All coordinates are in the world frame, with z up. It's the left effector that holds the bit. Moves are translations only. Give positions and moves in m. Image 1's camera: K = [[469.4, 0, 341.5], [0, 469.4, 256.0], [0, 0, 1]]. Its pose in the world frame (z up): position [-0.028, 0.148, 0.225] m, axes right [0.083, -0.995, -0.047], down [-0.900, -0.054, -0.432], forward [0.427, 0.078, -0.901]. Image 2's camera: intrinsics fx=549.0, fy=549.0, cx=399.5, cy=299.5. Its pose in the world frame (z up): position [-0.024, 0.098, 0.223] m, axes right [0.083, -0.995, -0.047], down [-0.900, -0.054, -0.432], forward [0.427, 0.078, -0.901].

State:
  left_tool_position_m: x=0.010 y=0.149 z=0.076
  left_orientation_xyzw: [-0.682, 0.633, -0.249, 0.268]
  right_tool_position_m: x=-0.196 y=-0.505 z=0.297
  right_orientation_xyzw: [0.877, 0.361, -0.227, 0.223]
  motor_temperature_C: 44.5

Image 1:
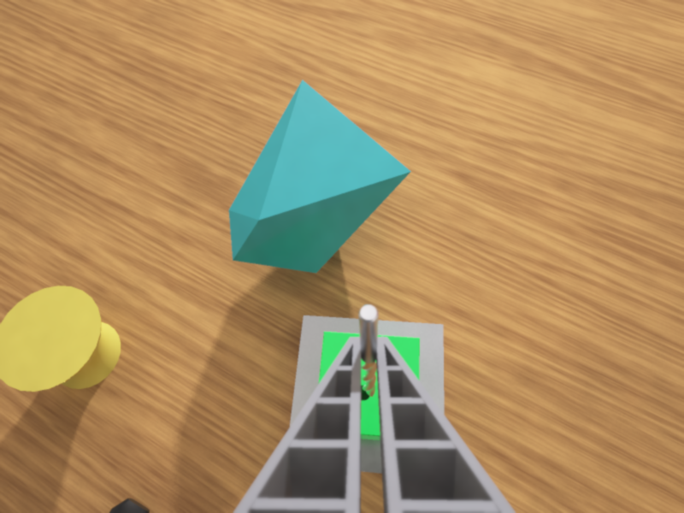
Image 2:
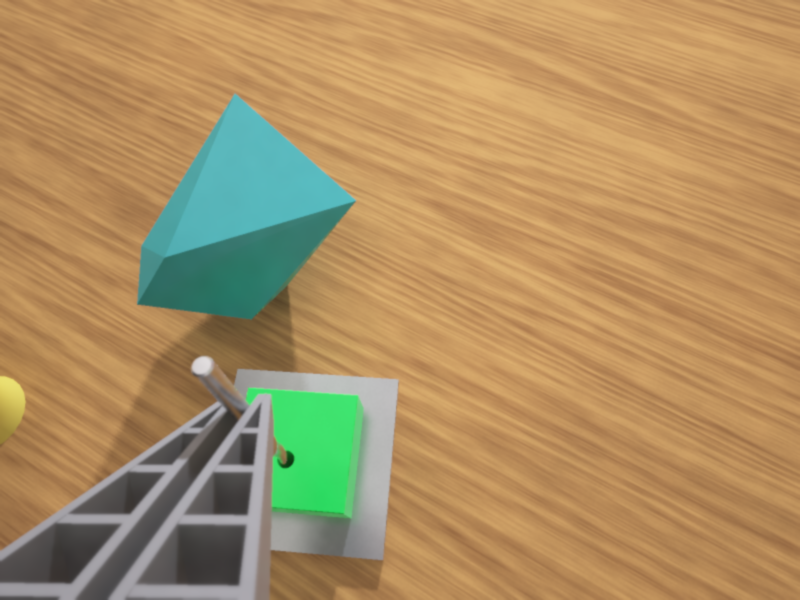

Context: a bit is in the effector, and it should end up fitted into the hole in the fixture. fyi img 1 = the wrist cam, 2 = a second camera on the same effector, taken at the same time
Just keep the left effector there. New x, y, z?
x=0.010 y=0.149 z=0.076

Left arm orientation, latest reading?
[-0.682, 0.633, -0.249, 0.268]
